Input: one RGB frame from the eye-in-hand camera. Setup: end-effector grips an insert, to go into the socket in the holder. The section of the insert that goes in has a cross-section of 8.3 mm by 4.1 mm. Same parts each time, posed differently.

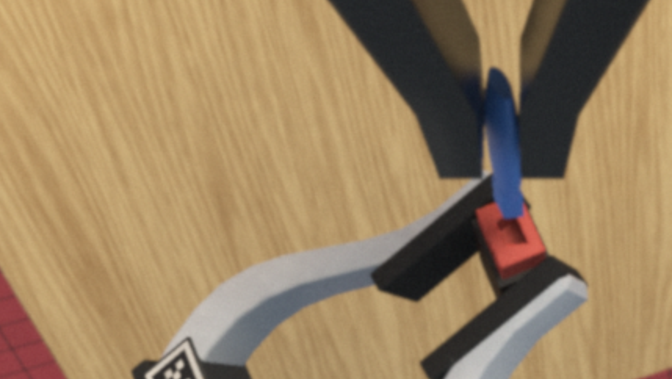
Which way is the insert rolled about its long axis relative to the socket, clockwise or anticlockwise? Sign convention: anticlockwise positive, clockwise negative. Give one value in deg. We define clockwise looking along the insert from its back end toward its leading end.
2
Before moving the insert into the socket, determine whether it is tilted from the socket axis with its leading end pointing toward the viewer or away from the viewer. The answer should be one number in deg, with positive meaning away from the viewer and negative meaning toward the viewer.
-5
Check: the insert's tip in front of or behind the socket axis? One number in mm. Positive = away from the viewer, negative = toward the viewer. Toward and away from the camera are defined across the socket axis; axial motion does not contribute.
-0.1
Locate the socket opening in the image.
(510, 229)
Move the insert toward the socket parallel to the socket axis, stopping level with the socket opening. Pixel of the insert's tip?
(510, 229)
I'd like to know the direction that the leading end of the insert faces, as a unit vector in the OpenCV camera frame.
[0.00, 0.58, 0.82]
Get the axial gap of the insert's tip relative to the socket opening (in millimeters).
13.7 mm

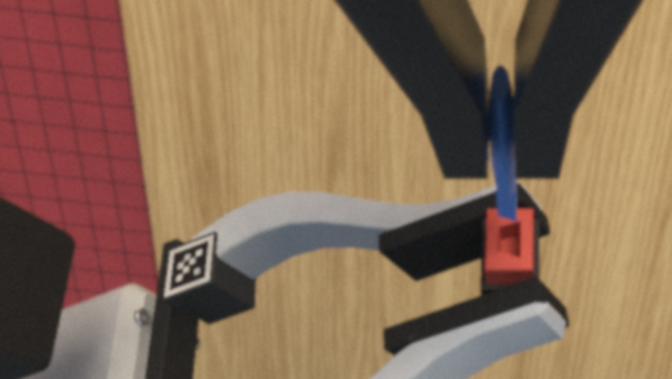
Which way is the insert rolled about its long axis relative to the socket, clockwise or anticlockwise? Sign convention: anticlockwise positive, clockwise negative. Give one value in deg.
0
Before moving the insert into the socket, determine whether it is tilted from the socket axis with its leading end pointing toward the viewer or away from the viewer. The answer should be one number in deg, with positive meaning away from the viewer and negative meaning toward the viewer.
0
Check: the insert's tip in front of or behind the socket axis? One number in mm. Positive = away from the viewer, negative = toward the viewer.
0.0
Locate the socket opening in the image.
(509, 238)
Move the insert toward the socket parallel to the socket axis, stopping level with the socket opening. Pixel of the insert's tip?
(509, 238)
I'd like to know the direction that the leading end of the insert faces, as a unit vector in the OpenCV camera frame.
[0.00, 0.58, 0.82]
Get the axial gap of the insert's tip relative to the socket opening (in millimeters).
15.7 mm

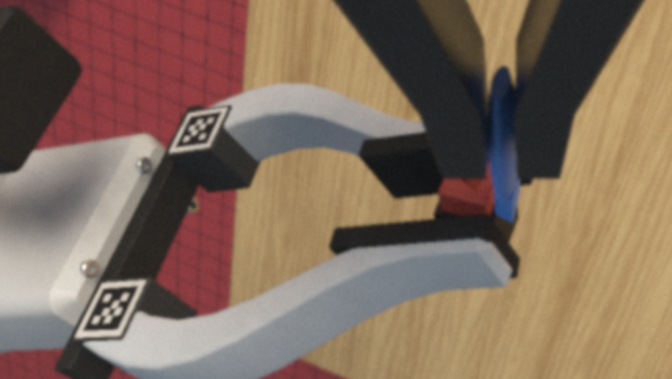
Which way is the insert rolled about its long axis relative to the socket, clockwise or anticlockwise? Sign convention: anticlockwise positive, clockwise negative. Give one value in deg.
6
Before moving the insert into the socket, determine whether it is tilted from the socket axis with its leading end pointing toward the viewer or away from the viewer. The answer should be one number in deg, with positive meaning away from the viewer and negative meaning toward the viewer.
0
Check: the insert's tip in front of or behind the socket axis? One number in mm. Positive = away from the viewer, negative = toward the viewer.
-10.4
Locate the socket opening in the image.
(473, 169)
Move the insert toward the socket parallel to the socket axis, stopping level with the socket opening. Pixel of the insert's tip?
(507, 206)
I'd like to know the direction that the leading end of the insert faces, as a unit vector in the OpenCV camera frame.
[0.00, 0.58, 0.82]
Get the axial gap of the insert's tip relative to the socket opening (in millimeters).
0.2 mm

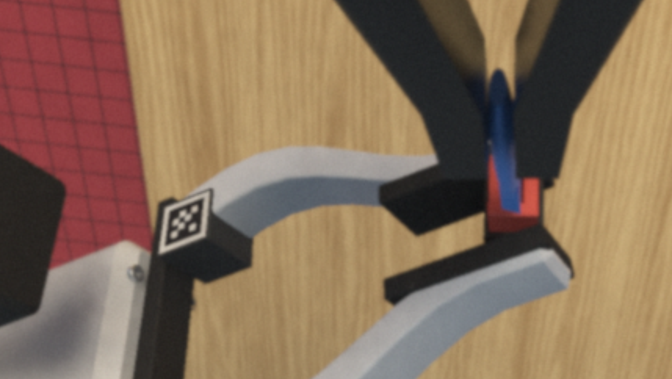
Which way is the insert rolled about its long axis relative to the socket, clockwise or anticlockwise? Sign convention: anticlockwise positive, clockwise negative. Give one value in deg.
0
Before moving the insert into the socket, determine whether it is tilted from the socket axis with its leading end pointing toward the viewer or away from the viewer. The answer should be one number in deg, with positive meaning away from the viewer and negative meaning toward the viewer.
4
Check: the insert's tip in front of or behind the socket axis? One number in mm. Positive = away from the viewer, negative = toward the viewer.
-5.7
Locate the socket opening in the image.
(513, 184)
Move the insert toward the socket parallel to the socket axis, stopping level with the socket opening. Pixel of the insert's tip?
(512, 206)
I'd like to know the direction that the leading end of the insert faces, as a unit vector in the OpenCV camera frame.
[0.03, 0.52, 0.85]
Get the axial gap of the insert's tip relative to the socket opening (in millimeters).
3.9 mm
